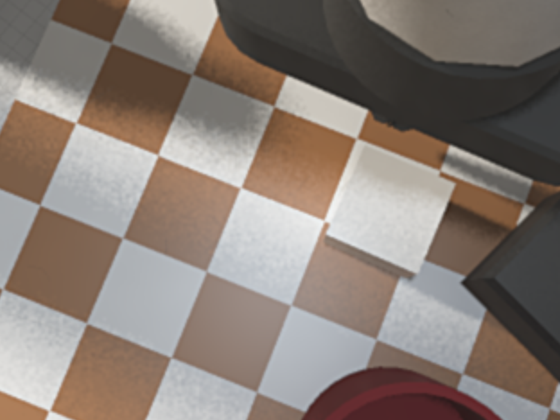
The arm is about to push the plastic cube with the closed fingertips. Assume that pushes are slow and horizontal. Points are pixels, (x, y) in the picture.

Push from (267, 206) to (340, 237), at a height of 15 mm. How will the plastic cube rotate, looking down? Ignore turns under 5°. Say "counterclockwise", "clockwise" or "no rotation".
counterclockwise

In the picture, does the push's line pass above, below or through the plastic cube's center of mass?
Below it

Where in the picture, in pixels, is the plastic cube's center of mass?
(386, 214)

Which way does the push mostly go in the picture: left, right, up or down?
right
